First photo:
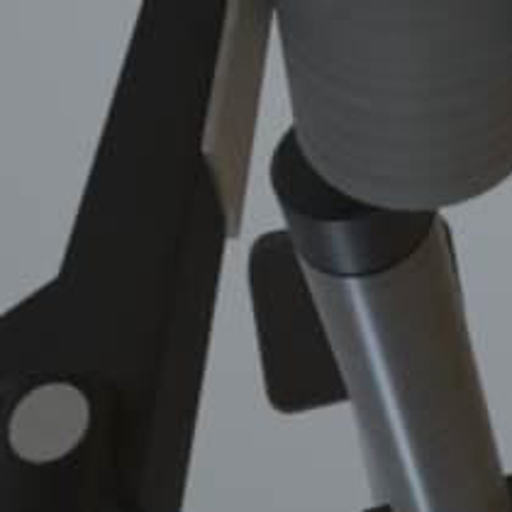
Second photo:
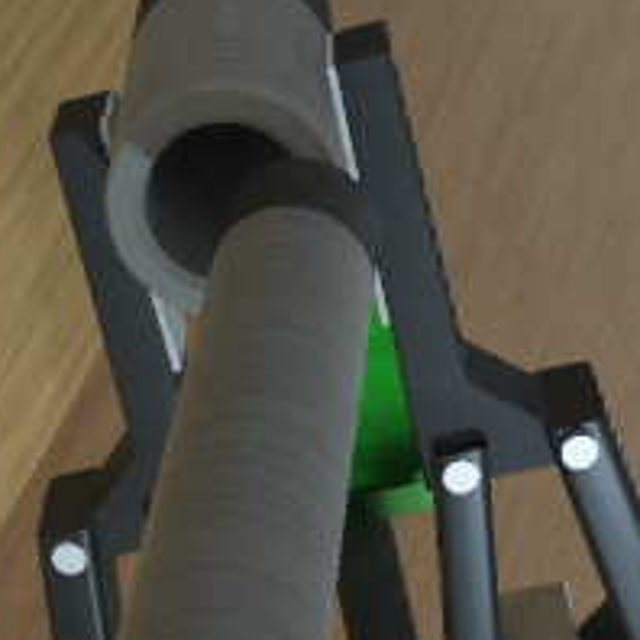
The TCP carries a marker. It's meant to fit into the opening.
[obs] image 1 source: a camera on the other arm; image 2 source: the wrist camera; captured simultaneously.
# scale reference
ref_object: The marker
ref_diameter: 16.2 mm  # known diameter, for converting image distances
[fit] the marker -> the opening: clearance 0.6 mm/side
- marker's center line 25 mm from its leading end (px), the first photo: (386, 287)
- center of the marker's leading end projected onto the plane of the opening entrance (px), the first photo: (339, 115)
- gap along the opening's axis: 6.0 mm
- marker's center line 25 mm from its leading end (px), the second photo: (276, 363)
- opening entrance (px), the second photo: (225, 208)
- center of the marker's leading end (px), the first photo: (343, 150)
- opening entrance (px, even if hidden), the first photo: (419, 104)
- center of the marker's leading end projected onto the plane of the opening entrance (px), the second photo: (302, 203)
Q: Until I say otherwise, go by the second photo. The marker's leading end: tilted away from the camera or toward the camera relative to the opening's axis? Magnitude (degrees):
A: 5° toward
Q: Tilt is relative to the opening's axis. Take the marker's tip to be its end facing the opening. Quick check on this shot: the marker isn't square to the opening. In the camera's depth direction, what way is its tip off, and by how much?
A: Toward the camera, 5°
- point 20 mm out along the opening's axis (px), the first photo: (426, 214)
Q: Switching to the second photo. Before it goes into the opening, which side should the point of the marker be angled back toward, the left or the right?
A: It should be angled back toward the left.
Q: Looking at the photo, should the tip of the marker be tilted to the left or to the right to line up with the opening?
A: To the left.
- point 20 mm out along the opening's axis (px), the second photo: (220, 295)
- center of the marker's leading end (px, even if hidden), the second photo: (302, 227)
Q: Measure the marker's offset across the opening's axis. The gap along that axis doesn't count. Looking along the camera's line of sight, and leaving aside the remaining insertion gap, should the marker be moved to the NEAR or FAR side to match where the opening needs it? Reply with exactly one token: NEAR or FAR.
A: FAR
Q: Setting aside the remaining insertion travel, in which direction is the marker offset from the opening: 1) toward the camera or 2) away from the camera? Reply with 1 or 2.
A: 1
